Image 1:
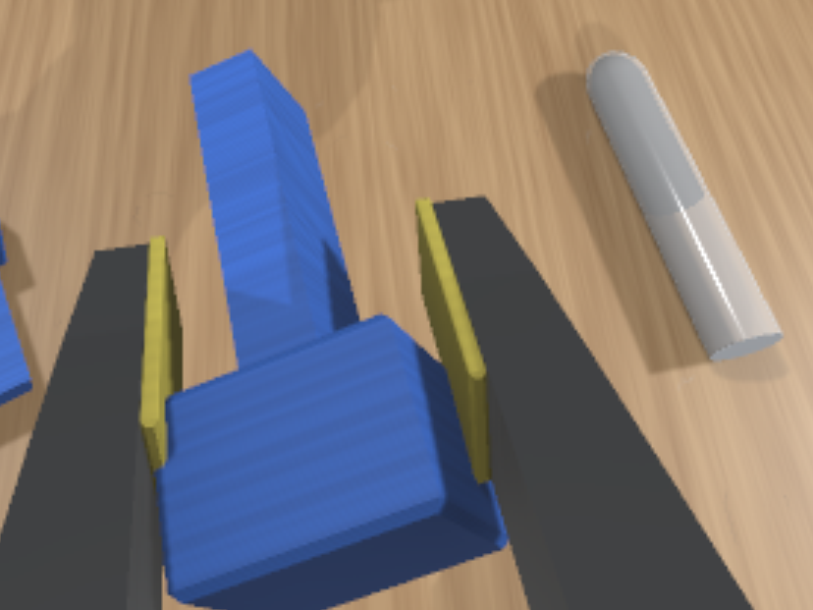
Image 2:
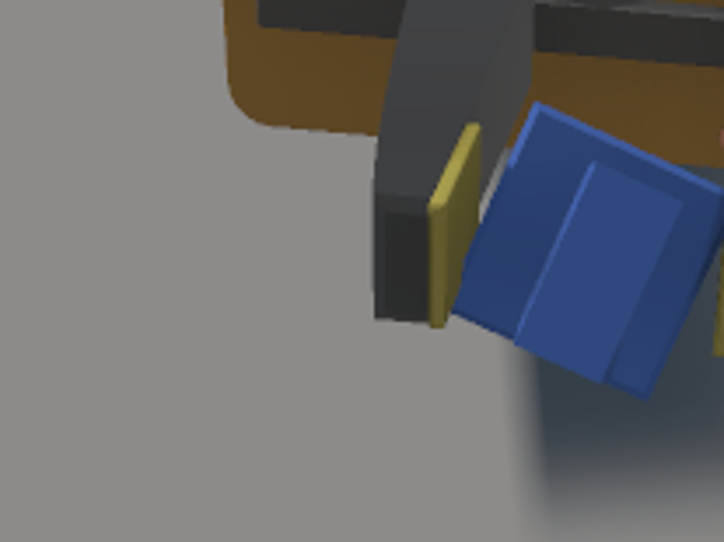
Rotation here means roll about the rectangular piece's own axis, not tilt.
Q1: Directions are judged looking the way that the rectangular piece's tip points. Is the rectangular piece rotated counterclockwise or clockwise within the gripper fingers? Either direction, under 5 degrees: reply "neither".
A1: counterclockwise
